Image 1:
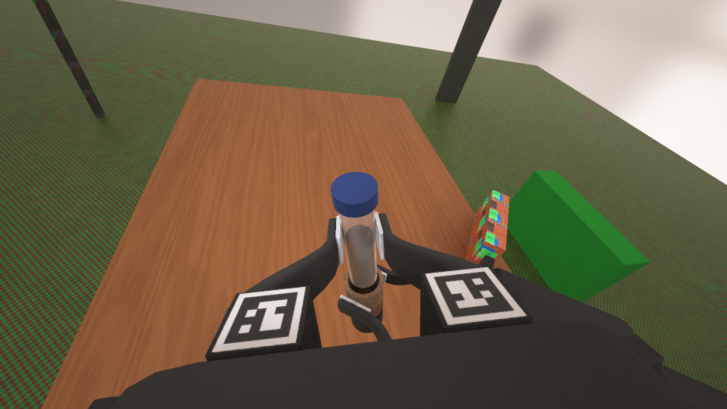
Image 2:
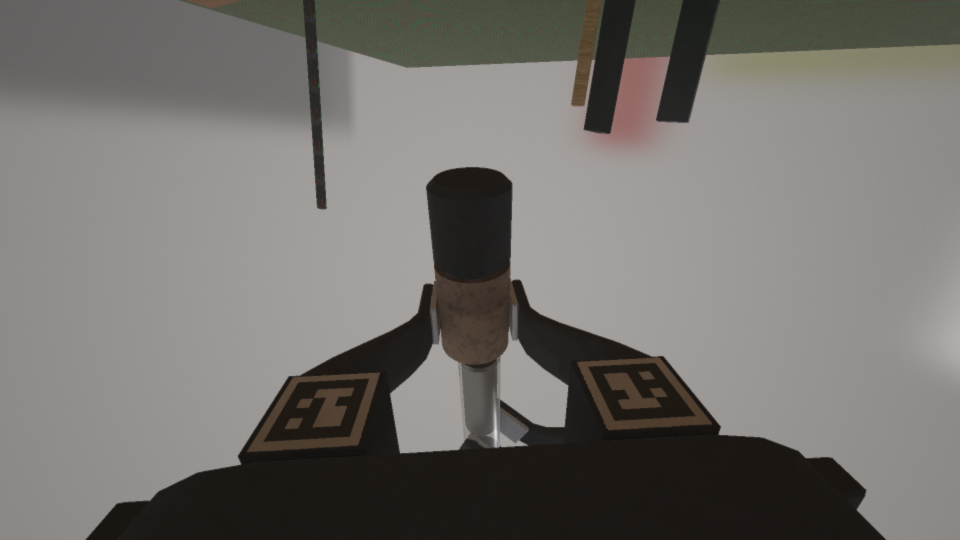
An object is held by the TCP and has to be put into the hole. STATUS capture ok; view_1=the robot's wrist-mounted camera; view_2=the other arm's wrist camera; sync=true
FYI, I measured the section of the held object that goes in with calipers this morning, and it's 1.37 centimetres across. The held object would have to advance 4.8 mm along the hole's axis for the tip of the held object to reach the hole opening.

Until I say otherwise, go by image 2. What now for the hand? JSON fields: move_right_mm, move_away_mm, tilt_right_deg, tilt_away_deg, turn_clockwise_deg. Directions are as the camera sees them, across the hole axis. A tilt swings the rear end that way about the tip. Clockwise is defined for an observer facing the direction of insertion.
{"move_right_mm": -1.0, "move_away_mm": 0.7, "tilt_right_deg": 0, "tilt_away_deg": 0, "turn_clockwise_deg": 0}
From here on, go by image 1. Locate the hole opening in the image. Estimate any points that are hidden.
(363, 278)
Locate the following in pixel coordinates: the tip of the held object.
(363, 276)
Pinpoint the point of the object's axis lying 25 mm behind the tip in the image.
(360, 247)
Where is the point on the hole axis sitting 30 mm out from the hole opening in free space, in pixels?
(360, 245)
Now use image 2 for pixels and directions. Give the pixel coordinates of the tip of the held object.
(478, 353)
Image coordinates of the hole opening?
(475, 340)
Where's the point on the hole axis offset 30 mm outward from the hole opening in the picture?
(477, 404)
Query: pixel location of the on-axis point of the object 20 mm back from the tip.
(480, 395)
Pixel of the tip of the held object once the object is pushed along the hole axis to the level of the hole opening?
(478, 342)
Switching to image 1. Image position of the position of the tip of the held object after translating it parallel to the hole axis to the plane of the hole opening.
(363, 281)
